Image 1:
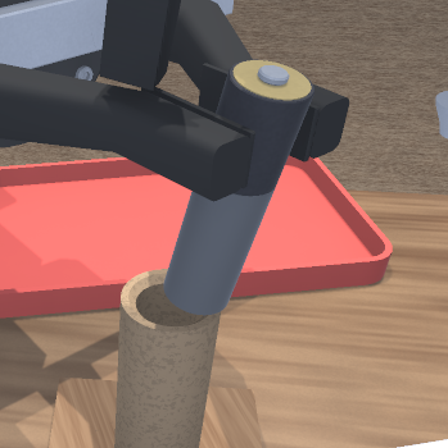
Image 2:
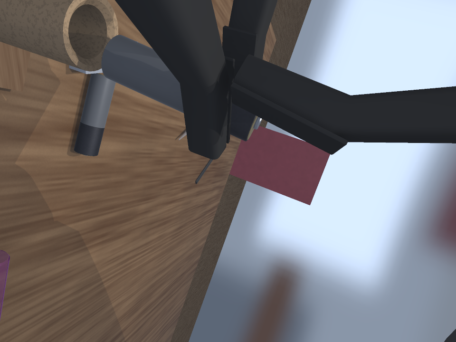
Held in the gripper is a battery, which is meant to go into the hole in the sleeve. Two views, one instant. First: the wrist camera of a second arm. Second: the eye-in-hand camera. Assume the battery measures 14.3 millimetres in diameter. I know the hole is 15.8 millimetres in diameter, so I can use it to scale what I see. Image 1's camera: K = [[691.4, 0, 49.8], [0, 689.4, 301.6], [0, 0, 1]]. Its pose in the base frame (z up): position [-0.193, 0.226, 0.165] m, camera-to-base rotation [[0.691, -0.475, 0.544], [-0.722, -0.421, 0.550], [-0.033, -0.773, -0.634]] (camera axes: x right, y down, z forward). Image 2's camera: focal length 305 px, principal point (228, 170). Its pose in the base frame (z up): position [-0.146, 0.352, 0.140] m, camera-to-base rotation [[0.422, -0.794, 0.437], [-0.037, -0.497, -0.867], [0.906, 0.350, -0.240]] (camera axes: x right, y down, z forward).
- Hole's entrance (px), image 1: (170, 298)
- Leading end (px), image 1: (195, 292)
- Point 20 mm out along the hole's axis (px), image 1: (178, 224)
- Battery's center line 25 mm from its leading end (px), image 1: (228, 200)
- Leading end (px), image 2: (114, 57)
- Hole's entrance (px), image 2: (93, 34)
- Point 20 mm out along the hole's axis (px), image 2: (148, 50)
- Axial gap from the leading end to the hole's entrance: 5.6 mm
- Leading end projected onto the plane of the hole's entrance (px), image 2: (100, 52)
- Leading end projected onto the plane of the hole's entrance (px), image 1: (193, 312)
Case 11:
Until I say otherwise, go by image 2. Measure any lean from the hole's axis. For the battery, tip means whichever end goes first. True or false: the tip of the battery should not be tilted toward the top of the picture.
True
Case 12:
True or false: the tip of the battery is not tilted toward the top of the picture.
False
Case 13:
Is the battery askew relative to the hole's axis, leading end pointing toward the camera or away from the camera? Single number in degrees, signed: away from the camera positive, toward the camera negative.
-8
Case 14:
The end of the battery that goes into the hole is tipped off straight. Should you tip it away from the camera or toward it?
away
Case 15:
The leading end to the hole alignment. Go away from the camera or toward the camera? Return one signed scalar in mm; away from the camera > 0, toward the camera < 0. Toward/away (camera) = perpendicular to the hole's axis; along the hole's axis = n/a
-4.4
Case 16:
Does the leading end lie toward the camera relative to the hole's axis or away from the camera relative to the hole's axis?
Away
